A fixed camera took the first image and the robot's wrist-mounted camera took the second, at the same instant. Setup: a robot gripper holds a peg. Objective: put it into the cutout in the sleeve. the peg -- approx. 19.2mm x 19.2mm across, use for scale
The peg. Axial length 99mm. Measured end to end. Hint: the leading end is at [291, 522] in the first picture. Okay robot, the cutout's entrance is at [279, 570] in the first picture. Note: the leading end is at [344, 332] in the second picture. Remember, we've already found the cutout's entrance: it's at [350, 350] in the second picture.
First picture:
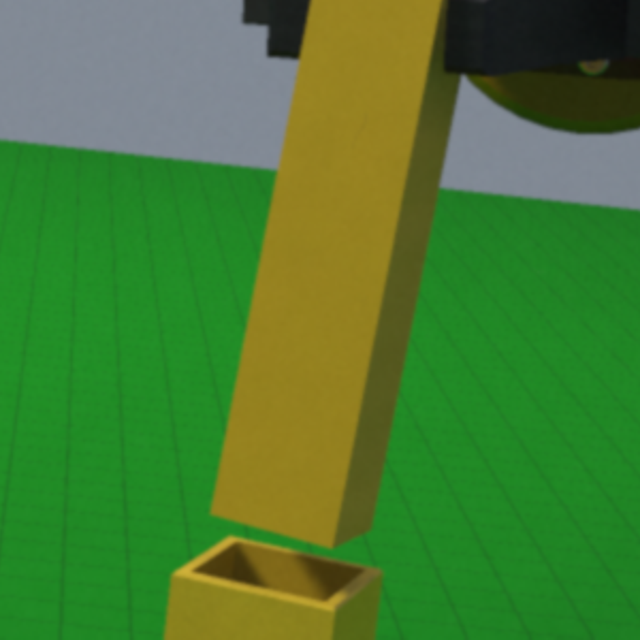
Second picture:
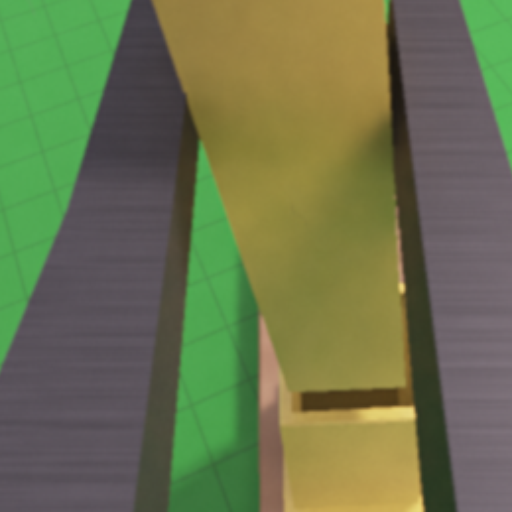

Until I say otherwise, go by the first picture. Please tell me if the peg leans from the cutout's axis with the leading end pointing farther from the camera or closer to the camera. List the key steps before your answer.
If it were straight, the peg would be seen about 75° from end-on
It's seen about 78° from end-on
Its top leans 78 - 75 = 3° farther from the camera, so its leading end points closer to the camera
=> closer

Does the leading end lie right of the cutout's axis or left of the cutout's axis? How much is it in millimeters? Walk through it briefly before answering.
Leading end at [291, 522], cutout at [279, 570]
Gap along the axis ≈ 7.6 mm
Pushed straight in, it lands at [285, 571]
Its miss has a component of 6.3 px right
Scale that way ≈ 6.71 px/mm
Offset = 6.3 / 6.71 = 0.9 mm
=> 0.9 mm right

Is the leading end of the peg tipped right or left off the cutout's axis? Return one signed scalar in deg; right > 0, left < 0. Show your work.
Leading end at [291, 522]
50 mm back along its center line: [356, 195]
If it were straight, that would be at [331, 193]
The difference has a component of 25.3 px right
At about 6.78 px/mm, that's 25.3 / 6.78 = 3.7 mm
Its top leans asin(3.7 / 50) = 4° that way, so its leading end points left
=> -4

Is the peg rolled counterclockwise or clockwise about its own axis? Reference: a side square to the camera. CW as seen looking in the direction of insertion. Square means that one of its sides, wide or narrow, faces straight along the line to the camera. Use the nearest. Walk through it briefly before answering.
Across its leading end, its midline runs from [232, 505] to [352, 539]
Square to the camera, that would run from [228, 508] to [355, 535]
So it's rolled about 17° clockwise
=> clockwise
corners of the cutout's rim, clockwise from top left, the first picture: [190, 571], [236, 540], [366, 569], [325, 602]
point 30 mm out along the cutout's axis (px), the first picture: [303, 374]
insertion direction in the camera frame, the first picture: [-0.11, 0.99, 0.09]
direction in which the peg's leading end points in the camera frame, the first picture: [-0.19, 0.98, 0.05]
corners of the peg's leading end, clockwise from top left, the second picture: [288, 282], [396, 276], [405, 386], [288, 392]
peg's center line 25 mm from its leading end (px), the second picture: [332, 268]
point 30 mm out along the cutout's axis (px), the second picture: [348, 264]
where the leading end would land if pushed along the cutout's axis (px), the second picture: [345, 351]
